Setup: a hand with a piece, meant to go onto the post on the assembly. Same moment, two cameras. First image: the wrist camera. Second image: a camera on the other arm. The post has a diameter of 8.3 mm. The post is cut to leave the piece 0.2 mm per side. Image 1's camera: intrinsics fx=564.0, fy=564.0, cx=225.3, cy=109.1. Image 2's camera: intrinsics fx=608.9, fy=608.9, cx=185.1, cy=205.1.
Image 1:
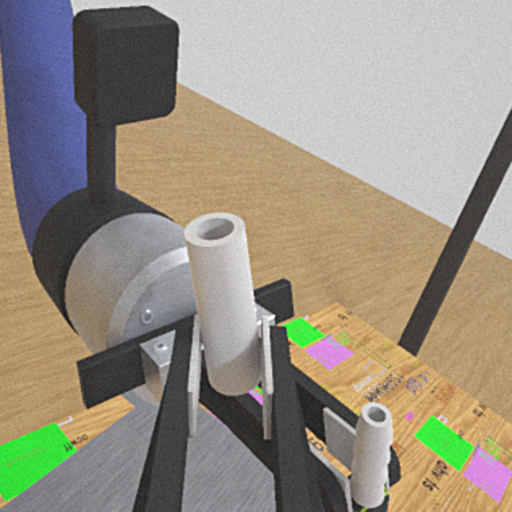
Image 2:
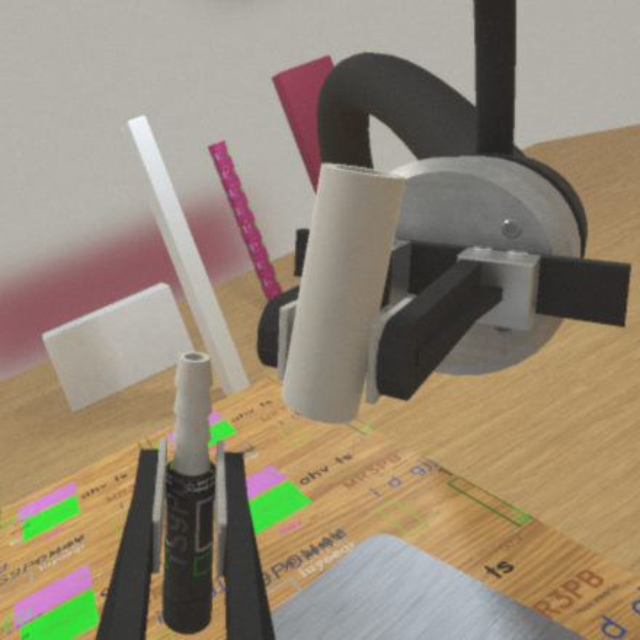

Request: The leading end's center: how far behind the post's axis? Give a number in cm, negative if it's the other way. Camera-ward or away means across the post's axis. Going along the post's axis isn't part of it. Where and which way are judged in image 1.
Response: 0.39
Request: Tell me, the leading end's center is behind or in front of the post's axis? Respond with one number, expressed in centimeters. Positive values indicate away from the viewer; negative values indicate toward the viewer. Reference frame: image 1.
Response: 0.39
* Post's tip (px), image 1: [376, 414]
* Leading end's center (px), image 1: [235, 373]
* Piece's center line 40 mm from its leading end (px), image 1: [214, 231]
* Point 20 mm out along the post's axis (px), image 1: [386, 343]
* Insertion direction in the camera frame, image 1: [-0.01, 0.94, 0.35]
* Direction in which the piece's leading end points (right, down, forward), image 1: [0.12, 0.93, 0.34]
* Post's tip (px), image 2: [194, 356]
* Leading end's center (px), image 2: [319, 404]
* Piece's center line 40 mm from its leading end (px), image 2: [362, 174]
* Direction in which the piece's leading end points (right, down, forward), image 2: [-0.13, 0.98, 0.17]
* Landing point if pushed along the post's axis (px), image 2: [318, 412]
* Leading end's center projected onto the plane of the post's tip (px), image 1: [235, 378]
